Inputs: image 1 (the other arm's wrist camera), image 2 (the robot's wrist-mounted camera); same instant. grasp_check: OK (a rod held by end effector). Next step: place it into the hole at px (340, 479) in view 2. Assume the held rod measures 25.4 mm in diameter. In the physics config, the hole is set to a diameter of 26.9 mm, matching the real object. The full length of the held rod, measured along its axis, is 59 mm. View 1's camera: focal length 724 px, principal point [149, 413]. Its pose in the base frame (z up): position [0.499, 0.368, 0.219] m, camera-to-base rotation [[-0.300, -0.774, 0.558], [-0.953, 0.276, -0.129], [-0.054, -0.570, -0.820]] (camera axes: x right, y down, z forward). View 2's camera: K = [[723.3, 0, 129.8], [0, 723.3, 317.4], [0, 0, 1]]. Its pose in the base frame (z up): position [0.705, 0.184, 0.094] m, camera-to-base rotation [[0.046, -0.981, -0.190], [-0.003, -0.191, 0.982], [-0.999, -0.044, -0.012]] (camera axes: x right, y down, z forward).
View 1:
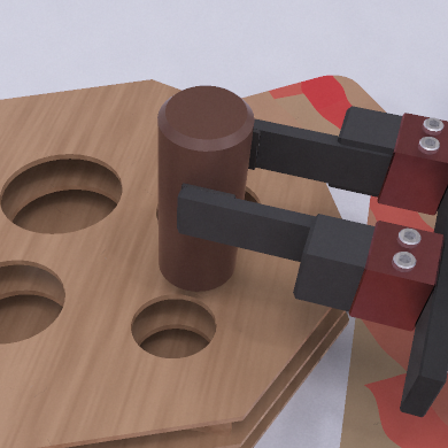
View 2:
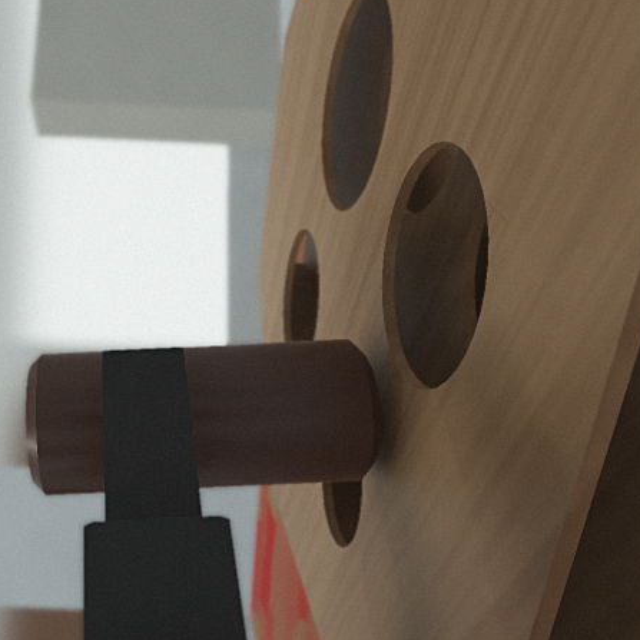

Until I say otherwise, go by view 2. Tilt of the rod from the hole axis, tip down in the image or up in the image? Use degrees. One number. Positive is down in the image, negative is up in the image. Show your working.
Tip at [360, 408]
50 mm back along its center line: [83, 421]
If it were straight, that would be at [83, 396]
The difference has a component of 25.0 px down in the image
At about 5.61 px/mm, that's 25.0 / 5.61 = 4.5 mm
Its back end leans asin(4.5 / 50) = 5° that way, so its tip points up in the image
So: -5

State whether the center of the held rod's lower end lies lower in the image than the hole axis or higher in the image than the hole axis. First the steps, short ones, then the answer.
Tip at [360, 408], hole at [340, 479]
Gap along the axis ≈ 2.7 mm
Pushed straight in, it lands at [375, 409]
Its miss has a component of 71.3 px up in the image
Scale that way ≈ 5.26 px/mm
Offset = 71.3 / 5.26 = 13.6 mm
So: higher

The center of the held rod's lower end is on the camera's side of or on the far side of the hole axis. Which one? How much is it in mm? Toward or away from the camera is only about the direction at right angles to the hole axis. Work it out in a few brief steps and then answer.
View 2: tip at [360, 408], hole at [340, 479]
View 1: tip at [196, 265], hole at [173, 325]
Let g be the gap along the axis, d the offset away from view 2's camera, and s the offset downward in view 2
s ≈ -13.6 mm
In view 2 it looks -3.7 mm out along the axis: 0.96 g + 0.29 d + 0.01 s = -3.7
In view 1 it looks 8.4 mm across the axis (right is positive): -0.8 d + 0.6 s = 8.4
Solving: g = 2.5 mm, d = -20.7 mm
So: 20.7 mm to the camera's side

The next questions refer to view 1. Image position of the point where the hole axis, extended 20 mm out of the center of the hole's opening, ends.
[171, 279]

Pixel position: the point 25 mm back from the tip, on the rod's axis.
[200, 209]

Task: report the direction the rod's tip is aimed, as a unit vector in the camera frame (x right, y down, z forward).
[0.01, 0.50, 0.87]

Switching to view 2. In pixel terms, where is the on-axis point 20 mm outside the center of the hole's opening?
[243, 475]

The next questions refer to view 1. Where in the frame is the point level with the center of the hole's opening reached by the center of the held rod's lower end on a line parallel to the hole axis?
[196, 271]
